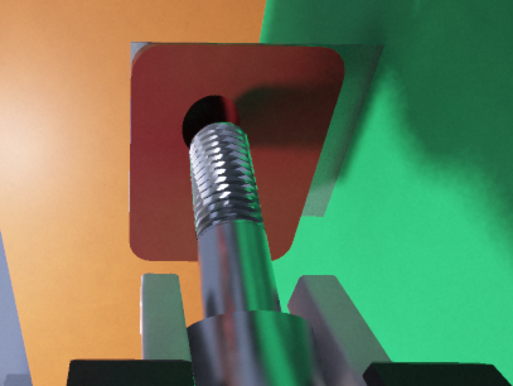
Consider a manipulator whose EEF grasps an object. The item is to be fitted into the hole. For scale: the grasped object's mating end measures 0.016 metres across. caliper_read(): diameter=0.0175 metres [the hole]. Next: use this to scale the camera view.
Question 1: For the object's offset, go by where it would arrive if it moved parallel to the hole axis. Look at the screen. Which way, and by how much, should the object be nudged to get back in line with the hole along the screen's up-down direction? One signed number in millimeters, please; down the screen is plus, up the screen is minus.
-2.5 mm
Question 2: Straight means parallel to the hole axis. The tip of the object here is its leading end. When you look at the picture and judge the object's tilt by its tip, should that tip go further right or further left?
The tip should go further left.
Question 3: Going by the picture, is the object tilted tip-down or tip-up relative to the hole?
tip-up
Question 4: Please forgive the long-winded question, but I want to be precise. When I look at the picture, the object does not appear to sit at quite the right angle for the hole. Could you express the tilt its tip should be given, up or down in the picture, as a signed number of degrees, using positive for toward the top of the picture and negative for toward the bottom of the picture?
-25°
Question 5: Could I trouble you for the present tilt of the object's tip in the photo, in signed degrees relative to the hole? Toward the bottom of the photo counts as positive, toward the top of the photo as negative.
-25°
